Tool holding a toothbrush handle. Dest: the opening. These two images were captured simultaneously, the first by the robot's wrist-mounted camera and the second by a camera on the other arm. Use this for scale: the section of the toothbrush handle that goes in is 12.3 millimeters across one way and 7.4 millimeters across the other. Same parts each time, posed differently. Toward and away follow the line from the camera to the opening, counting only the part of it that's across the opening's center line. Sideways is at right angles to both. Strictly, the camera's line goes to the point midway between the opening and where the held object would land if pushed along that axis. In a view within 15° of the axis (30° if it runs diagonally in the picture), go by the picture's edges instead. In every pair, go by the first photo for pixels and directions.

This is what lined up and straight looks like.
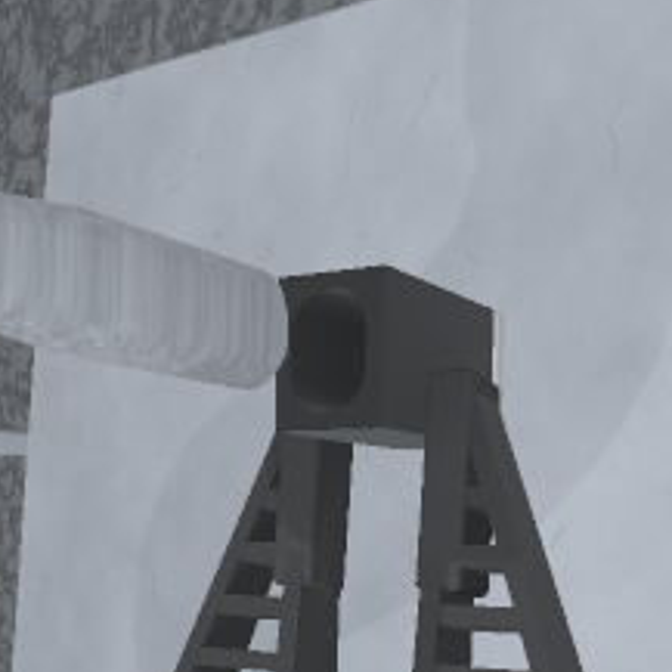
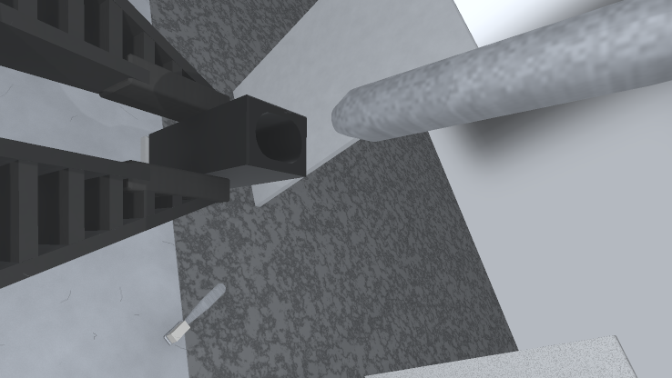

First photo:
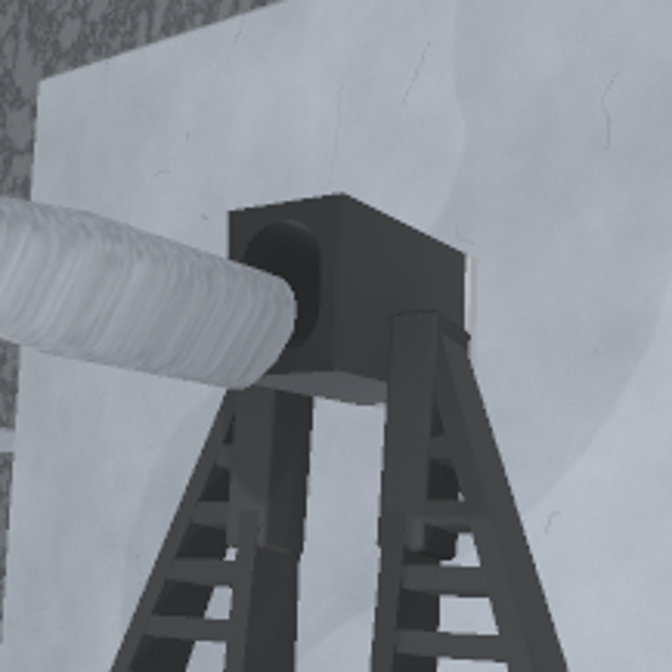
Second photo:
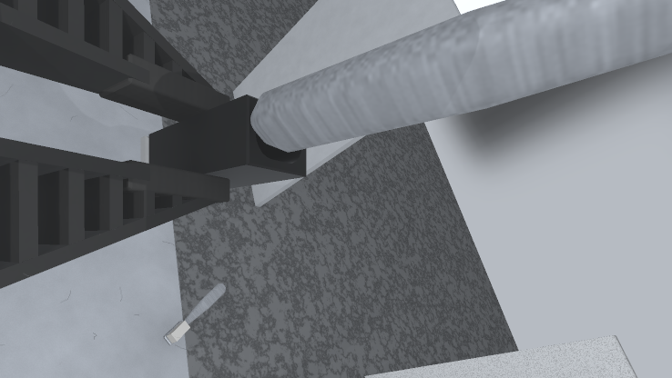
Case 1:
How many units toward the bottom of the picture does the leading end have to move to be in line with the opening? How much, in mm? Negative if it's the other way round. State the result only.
-5.1
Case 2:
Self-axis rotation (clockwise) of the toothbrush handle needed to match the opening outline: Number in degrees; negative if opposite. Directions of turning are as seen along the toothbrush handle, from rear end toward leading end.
-32
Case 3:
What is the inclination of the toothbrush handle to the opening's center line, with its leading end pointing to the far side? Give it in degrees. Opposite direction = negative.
0

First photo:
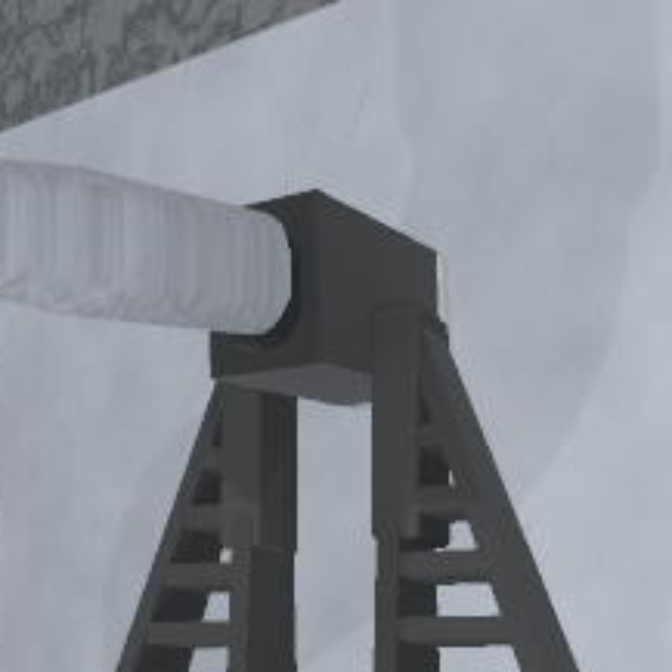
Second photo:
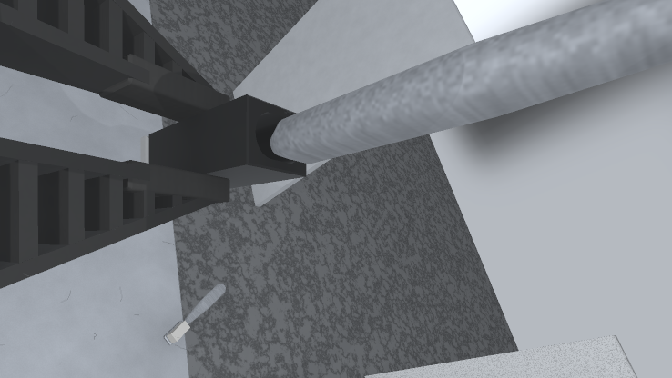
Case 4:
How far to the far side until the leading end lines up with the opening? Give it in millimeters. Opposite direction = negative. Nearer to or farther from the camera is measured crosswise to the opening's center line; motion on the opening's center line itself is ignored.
1.2
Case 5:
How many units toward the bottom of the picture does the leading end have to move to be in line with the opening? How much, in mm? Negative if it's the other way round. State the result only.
1.2
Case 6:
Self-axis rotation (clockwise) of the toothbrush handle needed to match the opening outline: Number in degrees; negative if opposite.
-5
